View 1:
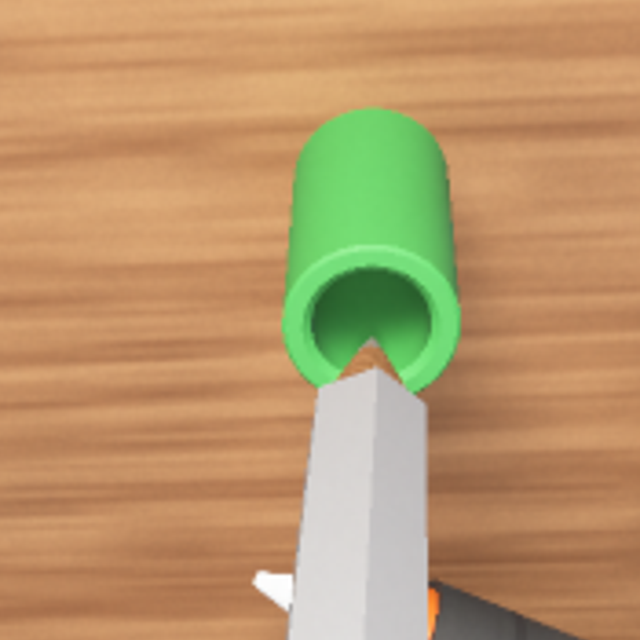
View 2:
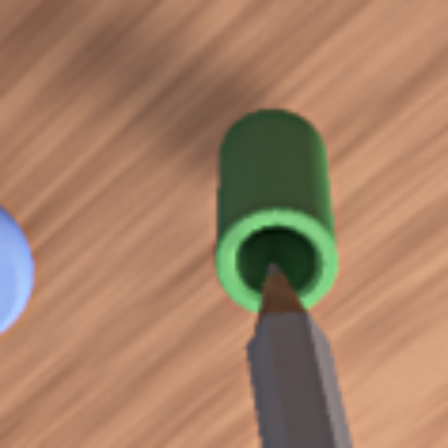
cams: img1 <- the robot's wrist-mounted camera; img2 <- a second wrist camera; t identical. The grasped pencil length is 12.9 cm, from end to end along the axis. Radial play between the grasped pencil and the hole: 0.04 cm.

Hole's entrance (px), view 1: (371, 329)
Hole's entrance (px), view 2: (276, 264)
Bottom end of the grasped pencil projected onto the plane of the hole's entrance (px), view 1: (372, 336)
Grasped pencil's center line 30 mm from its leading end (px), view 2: (297, 396)
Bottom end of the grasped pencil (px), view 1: (372, 343)
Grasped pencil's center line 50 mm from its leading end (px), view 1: (356, 605)
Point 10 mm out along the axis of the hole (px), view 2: (277, 300)
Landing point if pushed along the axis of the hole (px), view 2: (272, 261)
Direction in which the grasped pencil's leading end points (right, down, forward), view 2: [-0.15, -0.65, 0.74]
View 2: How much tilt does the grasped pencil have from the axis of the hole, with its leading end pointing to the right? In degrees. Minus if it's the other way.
-5
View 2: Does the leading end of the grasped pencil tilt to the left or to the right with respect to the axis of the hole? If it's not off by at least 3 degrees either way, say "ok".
Left
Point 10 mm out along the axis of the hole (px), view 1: (371, 380)
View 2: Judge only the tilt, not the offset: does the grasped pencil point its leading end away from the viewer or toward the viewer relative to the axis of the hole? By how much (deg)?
Toward, 4 degrees
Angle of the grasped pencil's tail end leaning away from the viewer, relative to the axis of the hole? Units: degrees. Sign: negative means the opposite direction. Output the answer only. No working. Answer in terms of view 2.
4
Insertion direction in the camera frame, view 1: [0.05, -0.60, 0.80]
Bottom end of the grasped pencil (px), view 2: (272, 266)
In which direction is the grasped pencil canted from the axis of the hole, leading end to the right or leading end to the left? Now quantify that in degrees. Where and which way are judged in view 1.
Right, 1 degree
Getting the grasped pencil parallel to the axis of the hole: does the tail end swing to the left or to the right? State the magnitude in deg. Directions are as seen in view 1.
Right, 1 degree
